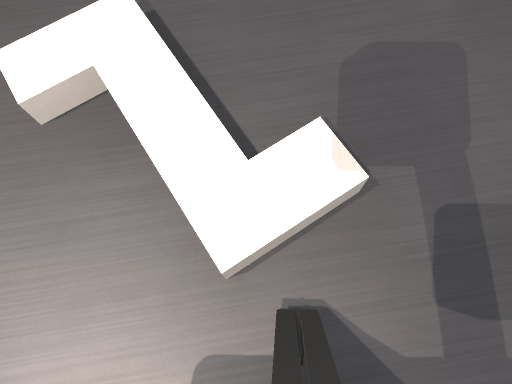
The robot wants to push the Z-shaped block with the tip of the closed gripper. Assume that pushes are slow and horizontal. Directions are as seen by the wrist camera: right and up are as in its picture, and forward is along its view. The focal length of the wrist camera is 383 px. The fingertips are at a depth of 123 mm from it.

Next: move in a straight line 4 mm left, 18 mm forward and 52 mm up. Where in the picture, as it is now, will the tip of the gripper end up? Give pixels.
[279, 159]

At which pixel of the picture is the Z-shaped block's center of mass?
[171, 121]

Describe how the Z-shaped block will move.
It slides, and turns counterclockwise by about 15° (seen from above).
